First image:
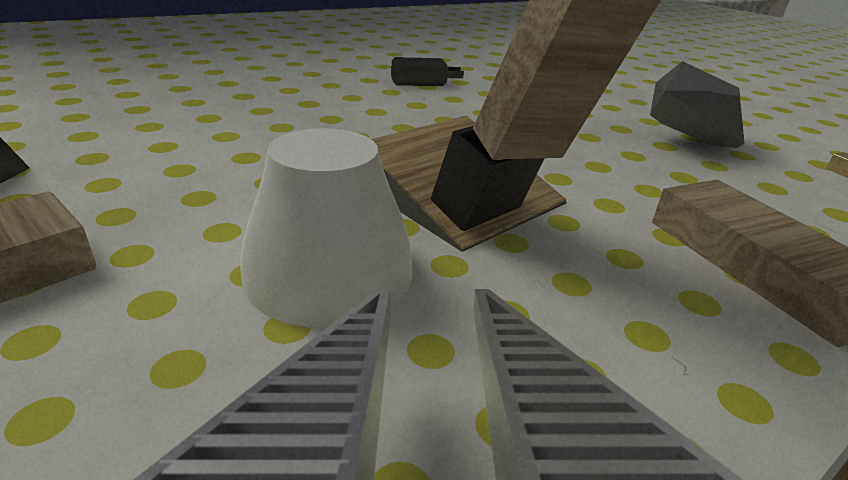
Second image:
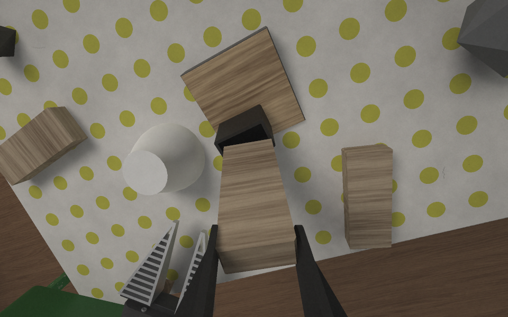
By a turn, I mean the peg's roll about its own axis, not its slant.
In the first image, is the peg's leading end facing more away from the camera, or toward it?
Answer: away
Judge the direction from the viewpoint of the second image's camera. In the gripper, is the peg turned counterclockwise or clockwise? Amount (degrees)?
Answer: counterclockwise, 11°
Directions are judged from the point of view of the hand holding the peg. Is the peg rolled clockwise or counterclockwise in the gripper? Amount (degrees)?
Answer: counterclockwise, 11°
